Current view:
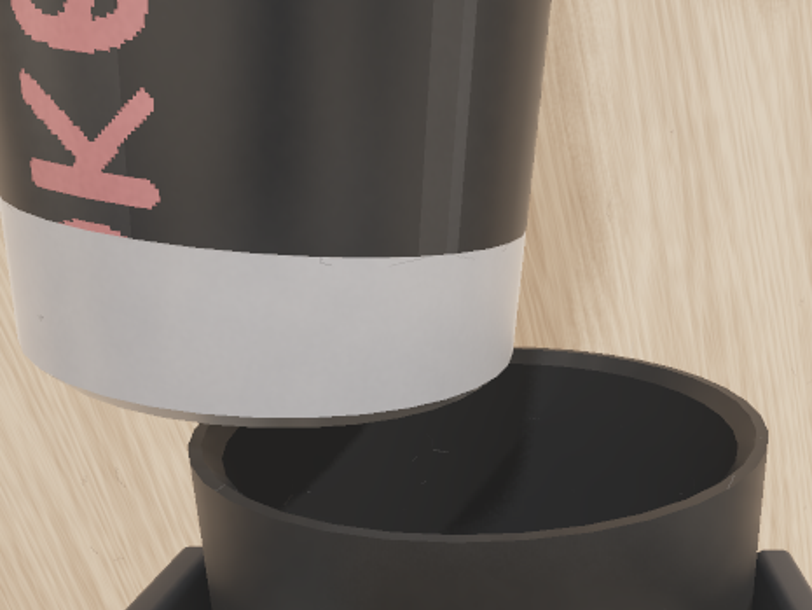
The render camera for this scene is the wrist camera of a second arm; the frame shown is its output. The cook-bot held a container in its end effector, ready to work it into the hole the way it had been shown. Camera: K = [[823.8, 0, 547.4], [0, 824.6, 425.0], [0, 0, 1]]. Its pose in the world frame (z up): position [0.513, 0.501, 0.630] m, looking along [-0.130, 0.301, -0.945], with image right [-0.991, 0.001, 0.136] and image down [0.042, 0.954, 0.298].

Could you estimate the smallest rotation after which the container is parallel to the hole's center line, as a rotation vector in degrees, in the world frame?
[4, 0, 6]
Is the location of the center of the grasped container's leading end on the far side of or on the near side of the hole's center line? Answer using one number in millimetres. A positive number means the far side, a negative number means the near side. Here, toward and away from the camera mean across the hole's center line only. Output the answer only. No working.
12.0
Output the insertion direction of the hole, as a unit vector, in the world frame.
[0.00, 1.00, -0.03]
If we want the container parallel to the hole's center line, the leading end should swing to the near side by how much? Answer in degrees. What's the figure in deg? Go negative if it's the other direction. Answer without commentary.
5
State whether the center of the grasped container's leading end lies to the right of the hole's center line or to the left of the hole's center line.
Left
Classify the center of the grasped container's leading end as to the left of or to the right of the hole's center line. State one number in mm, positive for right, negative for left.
-24.8
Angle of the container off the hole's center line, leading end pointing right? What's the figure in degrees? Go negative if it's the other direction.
-6
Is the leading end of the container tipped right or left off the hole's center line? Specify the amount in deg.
6° left
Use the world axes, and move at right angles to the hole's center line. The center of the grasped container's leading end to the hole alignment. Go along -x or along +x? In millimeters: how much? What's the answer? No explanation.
25.5 mm -x
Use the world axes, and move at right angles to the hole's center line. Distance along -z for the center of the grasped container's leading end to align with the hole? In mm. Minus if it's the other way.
-10.4
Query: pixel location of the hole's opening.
(485, 413)
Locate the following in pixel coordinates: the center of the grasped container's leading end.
(286, 341)
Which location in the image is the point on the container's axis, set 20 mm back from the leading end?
(286, 187)
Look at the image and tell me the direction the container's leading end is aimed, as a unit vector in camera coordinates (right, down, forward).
[-0.12, 0.91, 0.39]
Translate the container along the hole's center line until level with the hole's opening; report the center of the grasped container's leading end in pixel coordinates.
(292, 396)
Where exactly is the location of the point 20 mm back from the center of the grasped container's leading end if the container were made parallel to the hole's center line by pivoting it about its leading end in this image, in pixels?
(270, 185)
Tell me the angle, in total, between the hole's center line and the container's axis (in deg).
8
